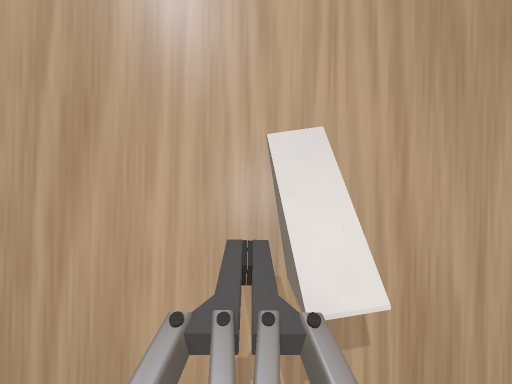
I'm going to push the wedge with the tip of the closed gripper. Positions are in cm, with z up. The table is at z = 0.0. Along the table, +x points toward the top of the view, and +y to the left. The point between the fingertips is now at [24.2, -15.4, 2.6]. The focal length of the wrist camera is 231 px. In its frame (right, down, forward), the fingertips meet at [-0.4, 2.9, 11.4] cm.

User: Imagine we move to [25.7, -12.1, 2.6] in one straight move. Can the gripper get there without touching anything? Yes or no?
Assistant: Yes
